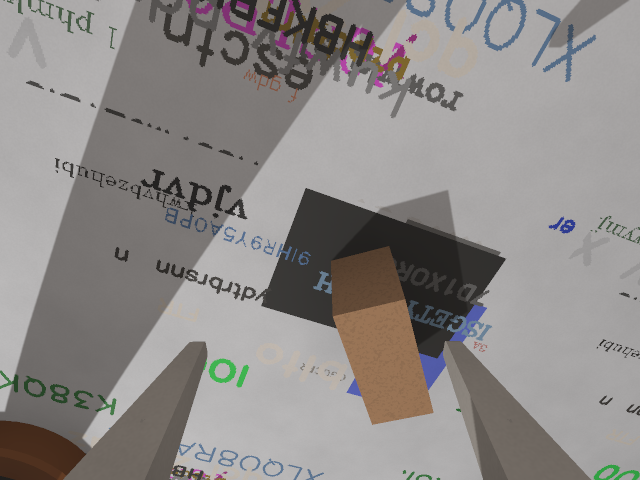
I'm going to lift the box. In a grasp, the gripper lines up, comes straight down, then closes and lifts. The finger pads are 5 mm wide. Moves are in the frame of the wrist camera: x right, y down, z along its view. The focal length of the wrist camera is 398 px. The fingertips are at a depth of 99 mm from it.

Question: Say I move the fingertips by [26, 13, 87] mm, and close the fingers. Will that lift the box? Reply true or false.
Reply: true

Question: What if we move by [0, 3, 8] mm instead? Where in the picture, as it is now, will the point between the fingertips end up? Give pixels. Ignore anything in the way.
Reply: [324, 349]

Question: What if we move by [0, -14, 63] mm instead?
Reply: [322, 272]

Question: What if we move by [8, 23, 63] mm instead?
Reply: [343, 362]

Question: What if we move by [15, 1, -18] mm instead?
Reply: [401, 373]
